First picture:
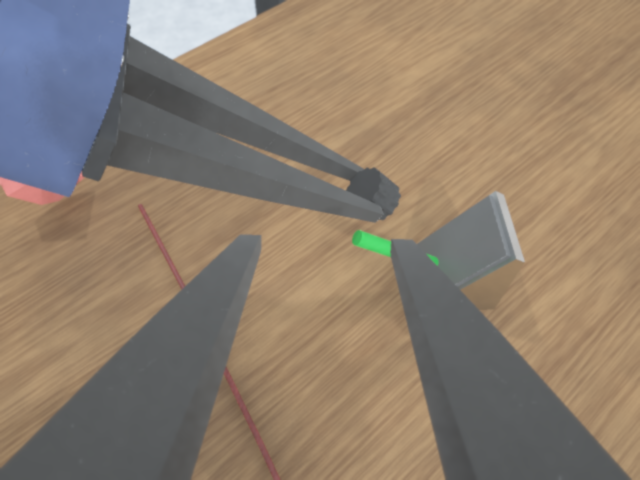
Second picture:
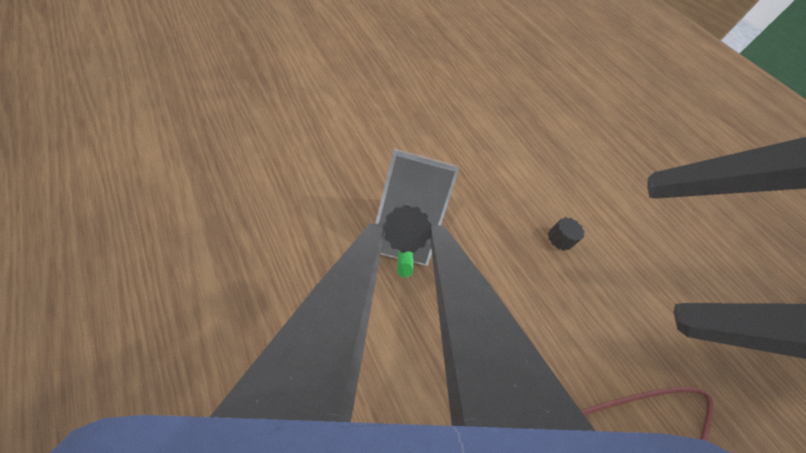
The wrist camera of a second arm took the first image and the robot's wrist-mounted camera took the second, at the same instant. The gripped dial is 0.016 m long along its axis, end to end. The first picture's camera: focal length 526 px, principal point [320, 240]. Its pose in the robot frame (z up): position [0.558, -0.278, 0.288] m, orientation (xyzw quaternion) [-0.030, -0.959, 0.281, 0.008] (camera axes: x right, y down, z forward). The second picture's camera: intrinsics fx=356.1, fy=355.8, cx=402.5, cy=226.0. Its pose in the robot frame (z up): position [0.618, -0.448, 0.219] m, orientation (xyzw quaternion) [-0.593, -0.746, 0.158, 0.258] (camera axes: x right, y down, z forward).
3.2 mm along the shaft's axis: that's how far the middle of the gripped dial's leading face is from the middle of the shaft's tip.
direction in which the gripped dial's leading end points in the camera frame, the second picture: [0.00, -0.11, 0.99]
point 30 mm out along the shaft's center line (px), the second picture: [403, 301]
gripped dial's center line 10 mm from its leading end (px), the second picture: [407, 227]
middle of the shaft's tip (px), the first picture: [356, 237]
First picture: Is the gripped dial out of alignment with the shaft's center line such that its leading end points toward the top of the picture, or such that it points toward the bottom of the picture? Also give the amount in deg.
down, 11 degrees
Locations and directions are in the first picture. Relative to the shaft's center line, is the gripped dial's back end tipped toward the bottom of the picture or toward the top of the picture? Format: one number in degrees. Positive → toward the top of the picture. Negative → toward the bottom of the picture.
11
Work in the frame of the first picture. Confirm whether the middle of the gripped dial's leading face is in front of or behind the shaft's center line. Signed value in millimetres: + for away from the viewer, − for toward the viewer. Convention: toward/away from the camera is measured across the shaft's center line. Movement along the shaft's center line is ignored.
-15.0
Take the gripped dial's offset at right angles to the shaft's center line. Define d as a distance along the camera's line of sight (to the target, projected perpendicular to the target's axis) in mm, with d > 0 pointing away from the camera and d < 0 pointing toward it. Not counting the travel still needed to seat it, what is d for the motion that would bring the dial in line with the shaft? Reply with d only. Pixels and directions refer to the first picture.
15.0
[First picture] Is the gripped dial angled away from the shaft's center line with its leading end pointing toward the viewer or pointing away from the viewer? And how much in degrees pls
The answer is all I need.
away, 8 degrees
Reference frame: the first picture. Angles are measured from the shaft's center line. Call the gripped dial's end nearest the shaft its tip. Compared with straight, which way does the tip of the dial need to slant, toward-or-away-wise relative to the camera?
Toward the camera
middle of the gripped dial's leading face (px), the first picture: [382, 202]
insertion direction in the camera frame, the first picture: [0.82, 0.27, 0.51]
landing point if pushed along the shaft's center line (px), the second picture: [407, 223]
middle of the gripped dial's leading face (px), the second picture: [407, 225]
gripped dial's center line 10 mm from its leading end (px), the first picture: [370, 192]
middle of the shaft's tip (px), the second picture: [404, 270]
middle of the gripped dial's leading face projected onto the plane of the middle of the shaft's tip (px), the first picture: [387, 203]
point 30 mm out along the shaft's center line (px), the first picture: [310, 221]
